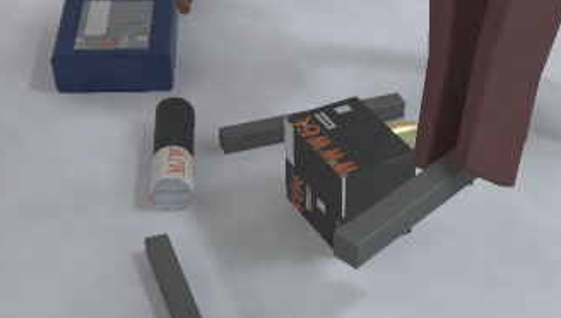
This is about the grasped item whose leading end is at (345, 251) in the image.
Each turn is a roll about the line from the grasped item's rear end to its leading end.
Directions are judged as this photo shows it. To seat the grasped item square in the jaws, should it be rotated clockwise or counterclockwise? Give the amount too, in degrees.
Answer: 25.6 degrees counterclockwise
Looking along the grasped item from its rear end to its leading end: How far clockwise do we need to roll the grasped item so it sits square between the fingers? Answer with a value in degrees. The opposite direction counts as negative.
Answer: 25.6
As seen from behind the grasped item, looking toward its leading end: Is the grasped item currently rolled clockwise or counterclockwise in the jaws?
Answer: counterclockwise
